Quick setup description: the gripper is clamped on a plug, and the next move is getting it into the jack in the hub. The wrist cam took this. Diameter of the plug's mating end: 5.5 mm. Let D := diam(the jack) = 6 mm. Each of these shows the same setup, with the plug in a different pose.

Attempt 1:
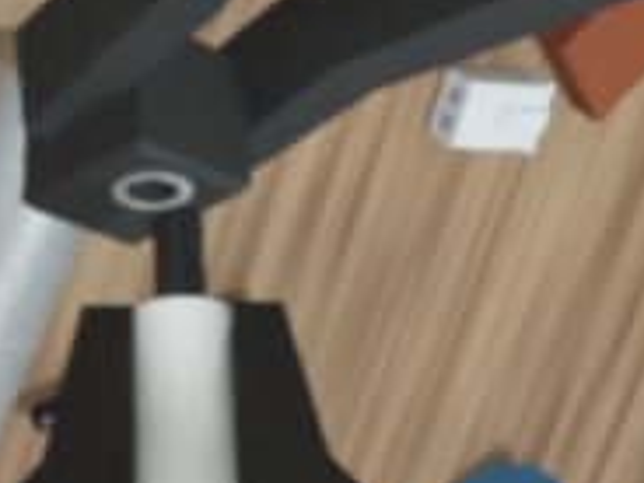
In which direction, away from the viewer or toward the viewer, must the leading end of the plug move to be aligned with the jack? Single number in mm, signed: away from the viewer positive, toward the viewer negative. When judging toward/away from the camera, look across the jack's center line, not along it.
2.9
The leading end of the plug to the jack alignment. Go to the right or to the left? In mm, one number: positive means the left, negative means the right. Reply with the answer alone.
2.7
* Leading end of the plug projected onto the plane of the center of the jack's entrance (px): (177, 178)

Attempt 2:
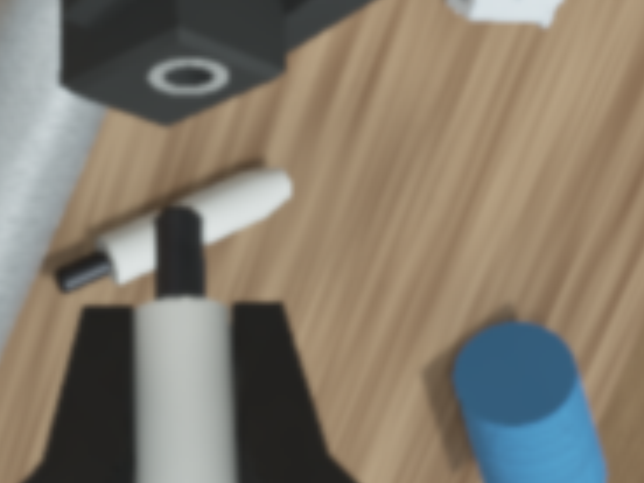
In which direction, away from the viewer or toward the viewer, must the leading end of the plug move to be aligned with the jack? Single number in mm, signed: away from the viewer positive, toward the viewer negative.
-0.7
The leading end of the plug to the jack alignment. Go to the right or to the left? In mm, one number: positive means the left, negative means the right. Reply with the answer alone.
-1.4
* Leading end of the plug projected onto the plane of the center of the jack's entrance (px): (176, 79)

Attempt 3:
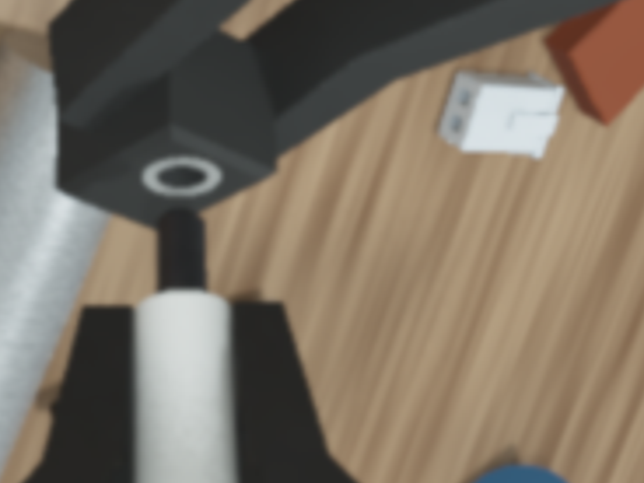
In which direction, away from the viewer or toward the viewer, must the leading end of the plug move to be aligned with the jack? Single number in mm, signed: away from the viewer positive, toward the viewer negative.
5.5
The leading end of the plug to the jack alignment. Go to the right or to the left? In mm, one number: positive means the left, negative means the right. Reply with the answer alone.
-0.2
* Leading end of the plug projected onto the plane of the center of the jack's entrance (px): (179, 153)

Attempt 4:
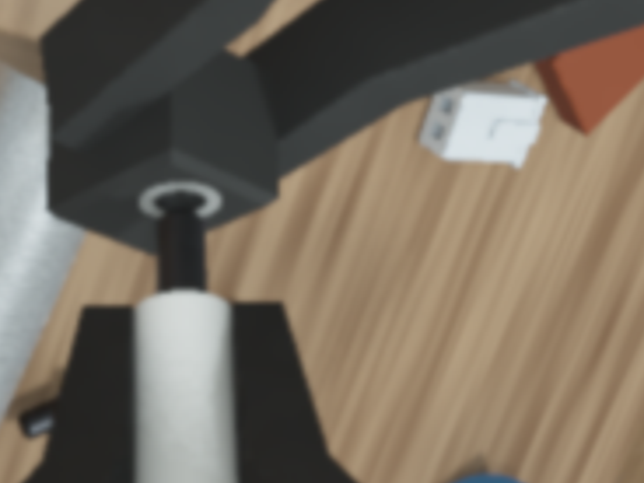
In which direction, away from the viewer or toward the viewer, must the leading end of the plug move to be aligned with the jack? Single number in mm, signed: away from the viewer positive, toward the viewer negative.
0.2
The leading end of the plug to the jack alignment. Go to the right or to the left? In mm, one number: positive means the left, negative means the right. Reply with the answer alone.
0.0
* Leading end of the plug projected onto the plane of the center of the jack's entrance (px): (180, 200)

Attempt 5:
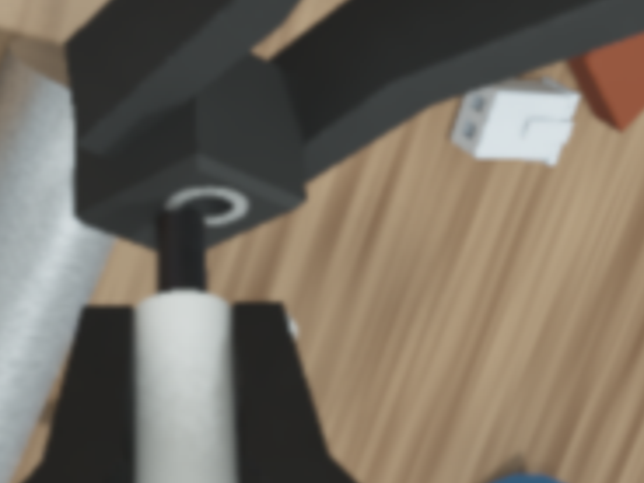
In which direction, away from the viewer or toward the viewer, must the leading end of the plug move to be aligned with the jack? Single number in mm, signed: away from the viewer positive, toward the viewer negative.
0.0
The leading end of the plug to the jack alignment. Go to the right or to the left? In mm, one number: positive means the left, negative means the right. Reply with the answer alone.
-2.9
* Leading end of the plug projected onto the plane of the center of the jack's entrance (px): (180, 207)

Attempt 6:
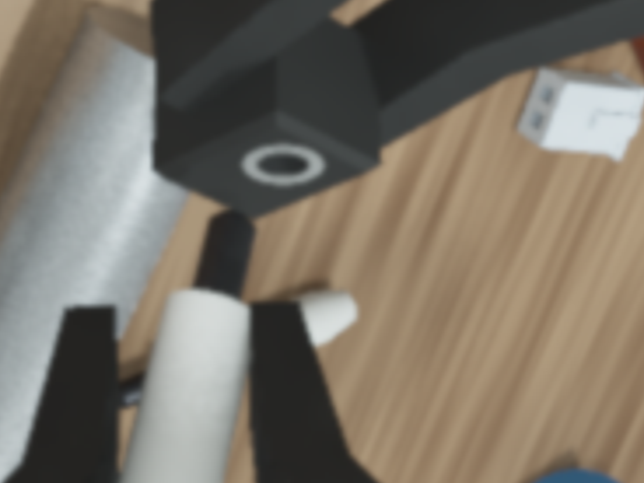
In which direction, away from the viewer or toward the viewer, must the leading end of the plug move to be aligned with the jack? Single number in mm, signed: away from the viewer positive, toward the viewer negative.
0.6
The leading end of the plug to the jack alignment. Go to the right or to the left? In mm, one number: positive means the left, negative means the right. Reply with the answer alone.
-5.3
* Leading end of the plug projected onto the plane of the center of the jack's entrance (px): (235, 161)
